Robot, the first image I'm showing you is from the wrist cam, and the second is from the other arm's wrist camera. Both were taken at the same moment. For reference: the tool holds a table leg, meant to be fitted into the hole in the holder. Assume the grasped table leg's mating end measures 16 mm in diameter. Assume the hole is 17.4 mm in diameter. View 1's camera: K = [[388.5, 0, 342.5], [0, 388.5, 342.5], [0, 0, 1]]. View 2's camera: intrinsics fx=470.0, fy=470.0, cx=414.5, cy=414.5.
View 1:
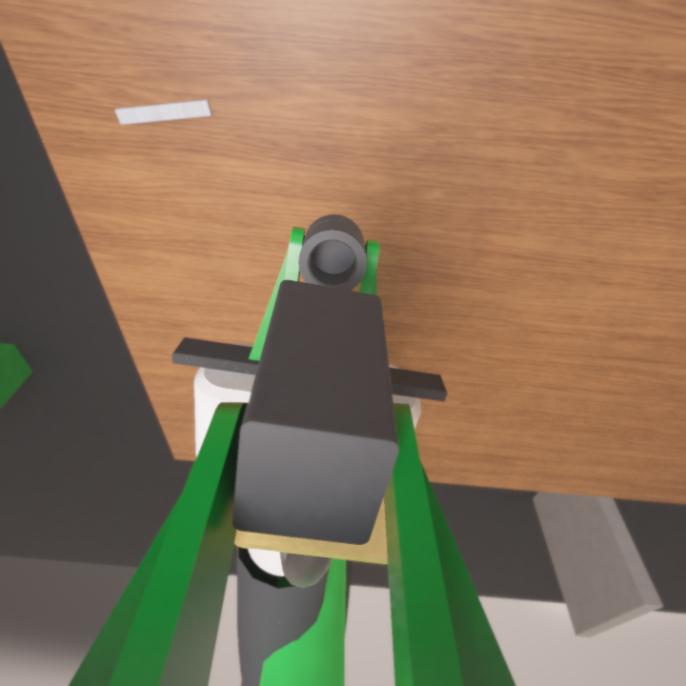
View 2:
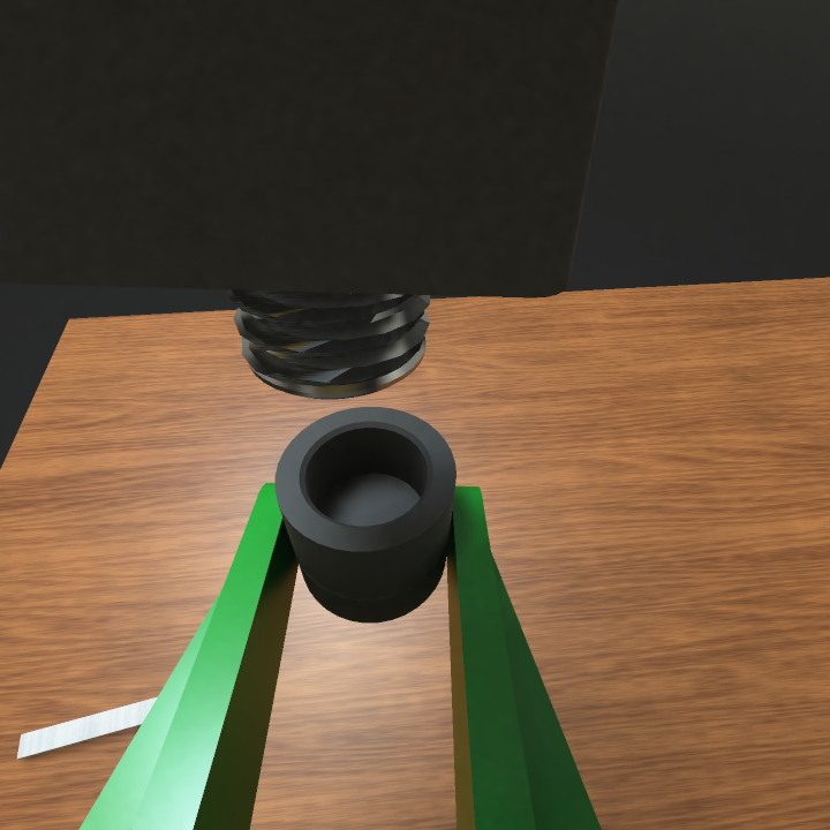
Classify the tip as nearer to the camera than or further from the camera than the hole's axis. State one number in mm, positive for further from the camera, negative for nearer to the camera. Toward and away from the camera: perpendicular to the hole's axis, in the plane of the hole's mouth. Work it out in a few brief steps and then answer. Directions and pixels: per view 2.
View 2: tip at [338, 348], hole at [366, 469]
View 1: tip at [325, 317], hole at [332, 264]
Let g be the gap along the axis, d the offset away from view 2's camera, and s the offset to the right in view 2
s ≈ -1.6 mm
In view 2 it looks 10.8 mm out along the axis: 0.62 g + 0.79 d + 0.02 s = 10.8
In view 1 it looks 17.1 mm out along the axis: 0.36 g - 0.93 d - 0.1 s = 17.1
Solving: g = 27.2 mm, d = -7.7 mm
Answer: -7.7
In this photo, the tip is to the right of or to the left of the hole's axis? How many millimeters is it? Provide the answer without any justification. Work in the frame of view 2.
1.6 mm left
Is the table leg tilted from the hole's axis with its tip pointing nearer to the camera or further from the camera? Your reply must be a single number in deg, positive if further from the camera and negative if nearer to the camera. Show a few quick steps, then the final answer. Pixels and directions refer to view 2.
If it were straight, the table leg would be seen about 53° from end-on
It's seen about 58° from end-on
Its rear end leans 58 - 53 = 5° further from the camera, so its tip points nearer to the camera
Answer: -5
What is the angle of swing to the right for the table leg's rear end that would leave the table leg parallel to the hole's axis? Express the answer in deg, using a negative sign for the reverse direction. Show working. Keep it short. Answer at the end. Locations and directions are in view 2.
Tip at [338, 348]
20 mm back along its center line: [310, 66]
If it were straight, that would be at [303, 71]
The difference has a component of 7.0 px to the right
At about 17.11 px/mm, that's 7.0 / 17.11 = 0.4 mm
Its rear end leans asin(0.4 / 20) = 1° that way, so its tip points to the left
Answer: -1
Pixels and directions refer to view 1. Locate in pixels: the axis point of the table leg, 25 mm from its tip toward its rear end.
[322, 354]
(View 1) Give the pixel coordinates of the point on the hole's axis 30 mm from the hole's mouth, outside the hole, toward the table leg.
[329, 299]
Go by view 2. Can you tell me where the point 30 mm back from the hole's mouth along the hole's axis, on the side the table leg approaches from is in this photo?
[348, 275]
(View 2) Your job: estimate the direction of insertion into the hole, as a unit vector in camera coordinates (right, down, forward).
[-0.01, 0.70, 0.71]
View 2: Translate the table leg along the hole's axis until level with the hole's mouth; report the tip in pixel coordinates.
[360, 518]
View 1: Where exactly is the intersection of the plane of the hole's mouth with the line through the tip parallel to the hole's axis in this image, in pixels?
[328, 283]
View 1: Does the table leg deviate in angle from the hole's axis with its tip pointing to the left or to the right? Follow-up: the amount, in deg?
1° left
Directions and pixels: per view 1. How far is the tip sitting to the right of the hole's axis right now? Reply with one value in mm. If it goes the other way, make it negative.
-0.7
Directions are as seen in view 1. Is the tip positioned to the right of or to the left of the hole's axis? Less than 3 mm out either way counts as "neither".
neither
